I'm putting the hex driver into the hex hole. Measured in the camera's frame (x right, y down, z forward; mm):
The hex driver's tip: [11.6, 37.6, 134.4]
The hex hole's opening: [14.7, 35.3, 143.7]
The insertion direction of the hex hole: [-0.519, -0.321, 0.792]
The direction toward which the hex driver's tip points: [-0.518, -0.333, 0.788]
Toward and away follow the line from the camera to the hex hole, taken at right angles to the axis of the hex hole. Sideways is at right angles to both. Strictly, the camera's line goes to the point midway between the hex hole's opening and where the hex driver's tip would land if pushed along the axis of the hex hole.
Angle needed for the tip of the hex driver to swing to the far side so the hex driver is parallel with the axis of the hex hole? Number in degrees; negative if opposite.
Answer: 1
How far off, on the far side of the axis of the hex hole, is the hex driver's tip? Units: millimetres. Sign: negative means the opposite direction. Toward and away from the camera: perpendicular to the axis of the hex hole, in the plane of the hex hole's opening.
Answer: -5.9
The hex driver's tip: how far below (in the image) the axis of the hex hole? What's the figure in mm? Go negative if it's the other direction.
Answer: 5.0
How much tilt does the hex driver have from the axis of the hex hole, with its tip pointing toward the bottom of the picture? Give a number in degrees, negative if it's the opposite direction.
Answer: -1
